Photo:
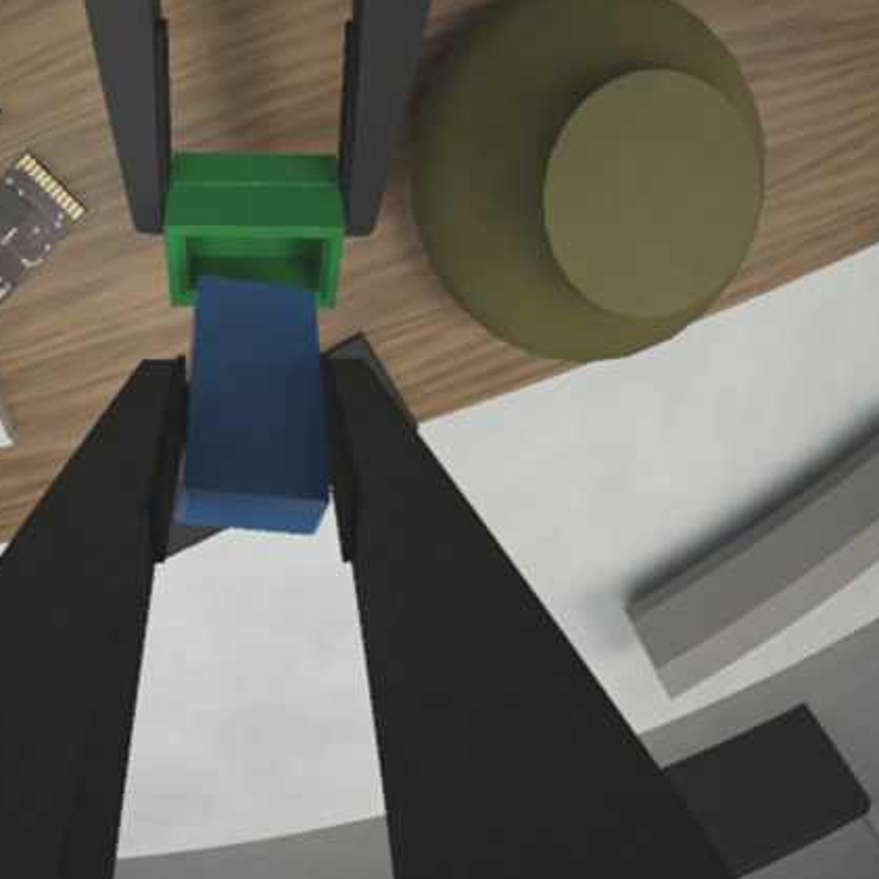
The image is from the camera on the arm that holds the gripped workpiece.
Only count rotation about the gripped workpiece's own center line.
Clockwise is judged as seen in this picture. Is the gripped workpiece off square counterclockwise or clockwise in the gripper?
Clockwise
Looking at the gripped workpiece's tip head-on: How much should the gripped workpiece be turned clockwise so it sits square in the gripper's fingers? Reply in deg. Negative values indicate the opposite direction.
10
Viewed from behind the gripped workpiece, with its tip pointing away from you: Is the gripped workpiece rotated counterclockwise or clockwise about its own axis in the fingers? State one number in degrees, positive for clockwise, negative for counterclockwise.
10
